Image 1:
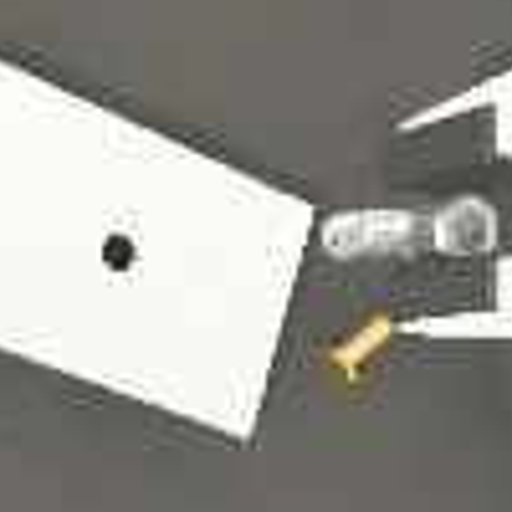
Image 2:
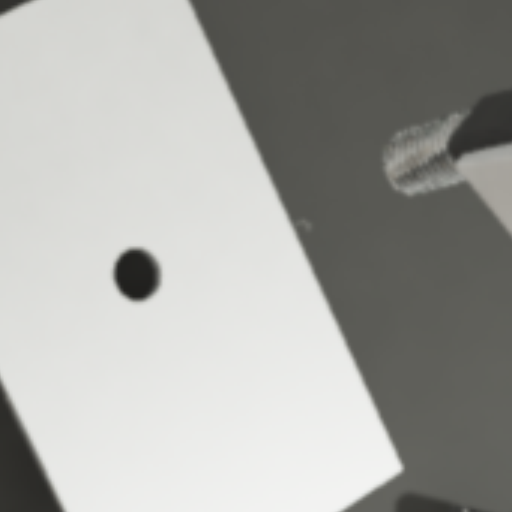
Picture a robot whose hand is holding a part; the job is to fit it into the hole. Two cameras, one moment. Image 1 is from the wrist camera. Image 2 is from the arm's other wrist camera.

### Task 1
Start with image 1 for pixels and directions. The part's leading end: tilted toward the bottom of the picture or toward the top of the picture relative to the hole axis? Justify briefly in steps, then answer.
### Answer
Leading end at [339, 235]
20 mm back along its center line: [438, 231]
If it were straight, that would be at [437, 218]
The difference has a component of 13.7 px toward the bottom of the picture
At about 8.39 px/mm, that's 13.7 / 8.39 = 1.6 mm
Its rear end leans asin(1.6 / 20) = 5° that way, so its leading end points toward the top of the picture
Answer: Up
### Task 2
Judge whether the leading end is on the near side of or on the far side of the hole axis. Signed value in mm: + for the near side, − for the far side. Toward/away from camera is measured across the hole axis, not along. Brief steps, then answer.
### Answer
Image 1: leading end at [339, 235], hole at [119, 252]
Image 2: leading end at [406, 164], hole at [137, 274]
Let g be the gap along the axis, d the offset away from image 1's camera, and s the offset downward in image 1
s ≈ 3.6 mm
In image 1 it looks 29.1 mm out along the axis: 0.45 g + 0.89 d - 0.02 s = 29.1
In image 2 it looks 26.6 mm out along the axis: 0.46 g - 0.64 d + 0.61 s = 26.6
Solving: g = 57.9 mm, d = 3.5 mm
Answer: -3.5
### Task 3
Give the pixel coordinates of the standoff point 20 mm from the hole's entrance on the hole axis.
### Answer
[175, 240]
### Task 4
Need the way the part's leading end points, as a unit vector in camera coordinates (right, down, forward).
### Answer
[-0.43, -0.10, 0.90]
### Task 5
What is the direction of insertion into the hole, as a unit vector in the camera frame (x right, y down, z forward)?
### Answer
[-0.43, -0.01, 0.90]
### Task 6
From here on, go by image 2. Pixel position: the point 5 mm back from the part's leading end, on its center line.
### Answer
[440, 152]
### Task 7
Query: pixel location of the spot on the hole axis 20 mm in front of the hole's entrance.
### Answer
[219, 258]
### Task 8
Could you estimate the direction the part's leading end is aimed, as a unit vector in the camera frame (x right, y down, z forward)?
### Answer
[-0.48, 0.11, 0.87]
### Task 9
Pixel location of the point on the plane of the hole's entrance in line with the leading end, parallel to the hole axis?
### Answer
[127, 232]
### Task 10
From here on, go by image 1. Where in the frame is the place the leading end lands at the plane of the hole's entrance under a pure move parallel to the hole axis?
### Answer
[142, 269]
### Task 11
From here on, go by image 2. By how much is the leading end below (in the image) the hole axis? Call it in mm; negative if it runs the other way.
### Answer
-5.2
